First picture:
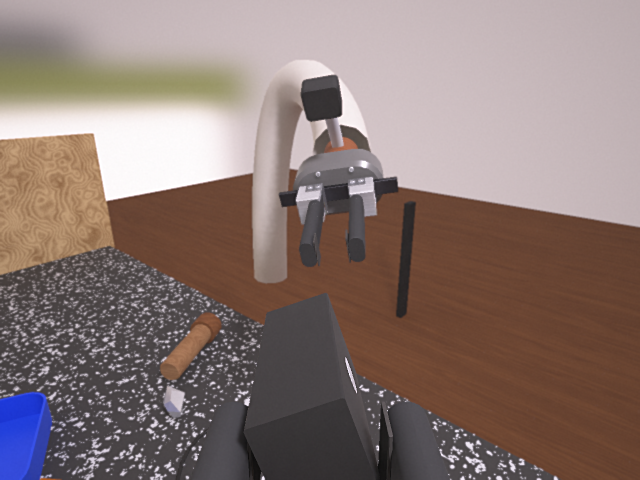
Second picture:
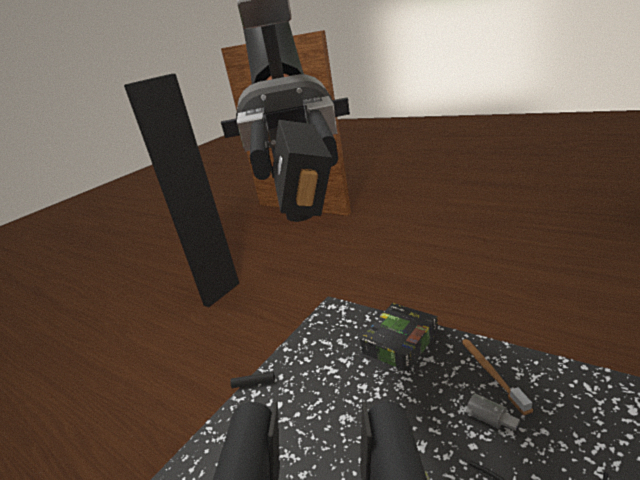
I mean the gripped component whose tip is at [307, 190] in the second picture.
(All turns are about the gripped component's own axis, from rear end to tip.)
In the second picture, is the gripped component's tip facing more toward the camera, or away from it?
toward
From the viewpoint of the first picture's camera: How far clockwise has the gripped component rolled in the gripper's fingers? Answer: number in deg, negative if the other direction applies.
-19
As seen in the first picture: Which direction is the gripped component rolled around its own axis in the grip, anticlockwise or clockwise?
anticlockwise
